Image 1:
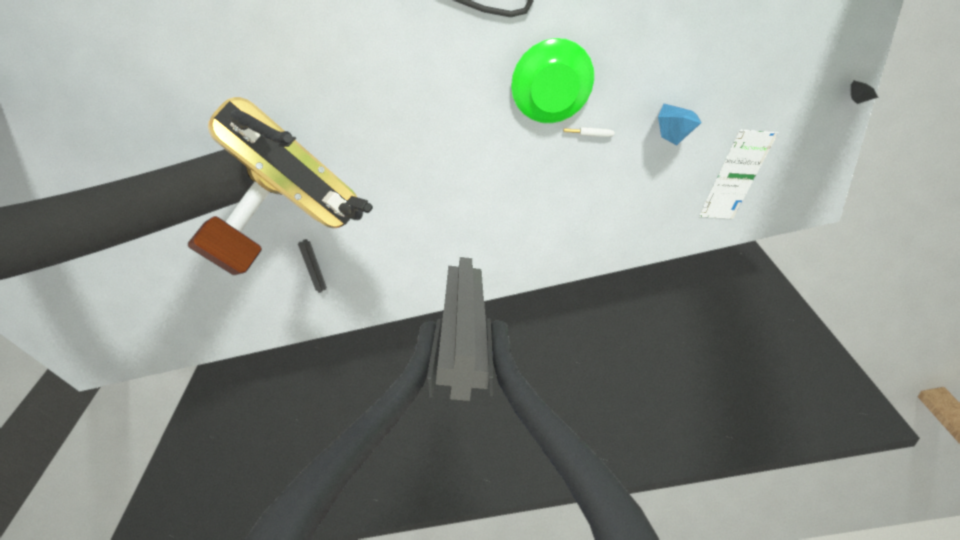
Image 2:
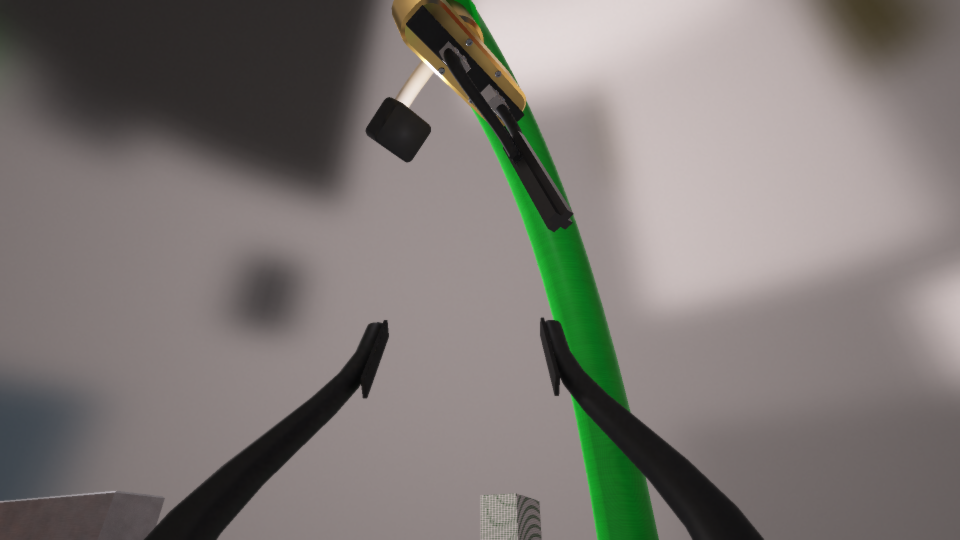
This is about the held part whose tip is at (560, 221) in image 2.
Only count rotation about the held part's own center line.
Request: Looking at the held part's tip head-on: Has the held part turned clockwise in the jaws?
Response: No
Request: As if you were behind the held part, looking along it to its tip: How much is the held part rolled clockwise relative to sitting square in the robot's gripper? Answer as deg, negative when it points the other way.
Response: +8
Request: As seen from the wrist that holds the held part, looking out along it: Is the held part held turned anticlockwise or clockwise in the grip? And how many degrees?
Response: Clockwise, 8°
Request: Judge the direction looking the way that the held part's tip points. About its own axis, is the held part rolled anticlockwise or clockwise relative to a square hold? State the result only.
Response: Clockwise
